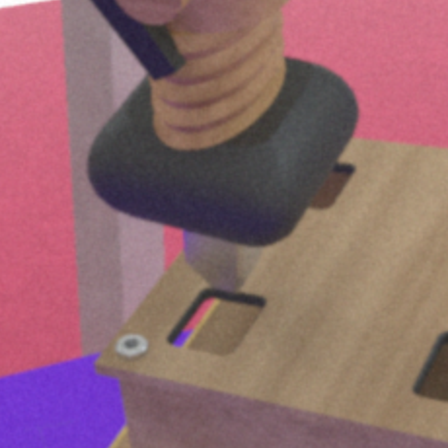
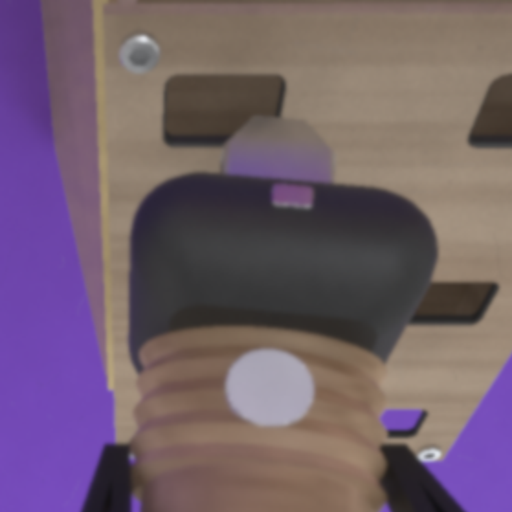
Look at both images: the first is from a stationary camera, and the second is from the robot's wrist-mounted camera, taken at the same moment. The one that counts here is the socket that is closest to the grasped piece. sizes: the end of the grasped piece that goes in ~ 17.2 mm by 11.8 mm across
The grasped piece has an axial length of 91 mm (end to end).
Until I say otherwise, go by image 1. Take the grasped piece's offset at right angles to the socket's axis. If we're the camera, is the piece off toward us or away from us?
away from us
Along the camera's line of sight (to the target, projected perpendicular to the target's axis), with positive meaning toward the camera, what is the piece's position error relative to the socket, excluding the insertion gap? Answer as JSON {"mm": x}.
{"mm": -8}
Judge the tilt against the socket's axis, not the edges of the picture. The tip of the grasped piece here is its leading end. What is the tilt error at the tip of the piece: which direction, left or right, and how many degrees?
Left, 2°
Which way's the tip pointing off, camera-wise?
Away from the camera.
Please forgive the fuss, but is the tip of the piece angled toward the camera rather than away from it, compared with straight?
No
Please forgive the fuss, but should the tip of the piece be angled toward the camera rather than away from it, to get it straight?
Yes
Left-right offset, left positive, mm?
-4 mm
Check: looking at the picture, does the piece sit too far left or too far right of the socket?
Too far right
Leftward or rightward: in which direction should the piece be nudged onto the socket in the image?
Leftward
